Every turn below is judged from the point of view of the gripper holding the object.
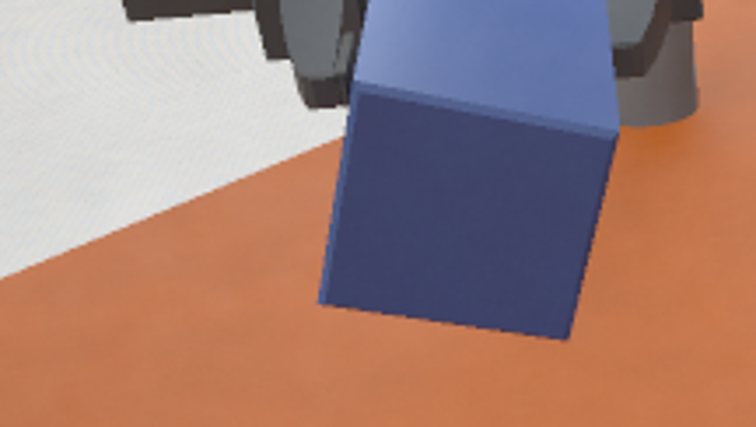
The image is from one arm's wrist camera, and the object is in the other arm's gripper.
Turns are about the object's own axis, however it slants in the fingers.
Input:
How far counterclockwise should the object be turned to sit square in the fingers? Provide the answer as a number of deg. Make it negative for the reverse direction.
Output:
-19
